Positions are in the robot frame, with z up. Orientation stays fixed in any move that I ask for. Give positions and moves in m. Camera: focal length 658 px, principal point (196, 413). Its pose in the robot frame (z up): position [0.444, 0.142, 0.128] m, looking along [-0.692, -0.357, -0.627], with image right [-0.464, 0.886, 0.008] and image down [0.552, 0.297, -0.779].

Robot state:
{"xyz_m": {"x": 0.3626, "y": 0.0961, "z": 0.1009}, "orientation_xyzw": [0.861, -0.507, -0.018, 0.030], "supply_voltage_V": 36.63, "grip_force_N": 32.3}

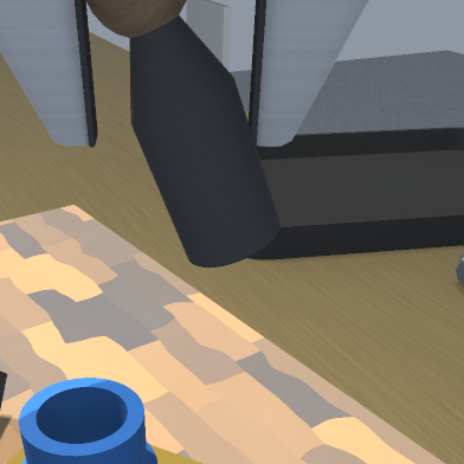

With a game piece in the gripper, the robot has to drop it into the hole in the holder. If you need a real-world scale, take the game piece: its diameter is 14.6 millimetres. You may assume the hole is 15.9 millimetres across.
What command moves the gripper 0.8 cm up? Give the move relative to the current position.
{"x": 0.0000, "y": 0.0000, "z": 0.0080}
